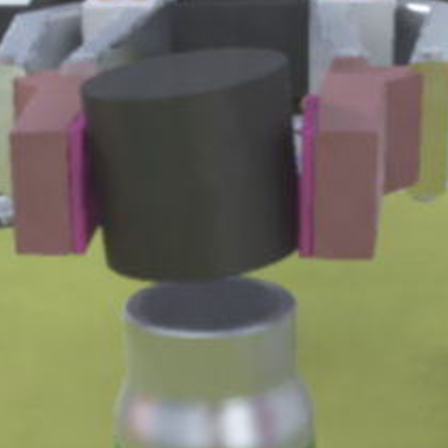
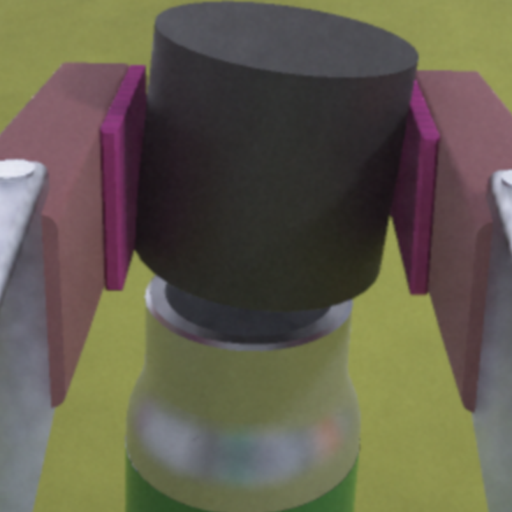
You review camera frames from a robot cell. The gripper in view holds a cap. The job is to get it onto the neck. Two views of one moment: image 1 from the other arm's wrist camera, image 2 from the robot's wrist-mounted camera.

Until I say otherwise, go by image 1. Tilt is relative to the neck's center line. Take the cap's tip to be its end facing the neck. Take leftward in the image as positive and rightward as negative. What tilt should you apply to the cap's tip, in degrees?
5°

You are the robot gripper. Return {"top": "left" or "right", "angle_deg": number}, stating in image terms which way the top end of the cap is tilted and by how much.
{"top": "left", "angle_deg": 5}

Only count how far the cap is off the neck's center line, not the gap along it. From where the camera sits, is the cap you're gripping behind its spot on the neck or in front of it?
Behind

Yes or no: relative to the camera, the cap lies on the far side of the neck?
Yes
